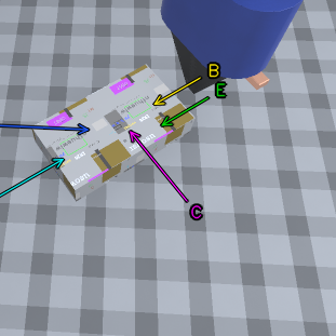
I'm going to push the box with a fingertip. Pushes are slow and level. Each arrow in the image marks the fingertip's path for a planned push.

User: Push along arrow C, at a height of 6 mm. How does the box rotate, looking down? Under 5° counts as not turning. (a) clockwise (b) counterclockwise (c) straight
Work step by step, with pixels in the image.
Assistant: The push goes from (186, 201) to (130, 131).
In the image, it goes mostly up.
The center of mass is at (112, 129).
The push's line passes right of the center of mass.
Pushing up, right of the center of mass, turns it counterclockwise.
Answer: b
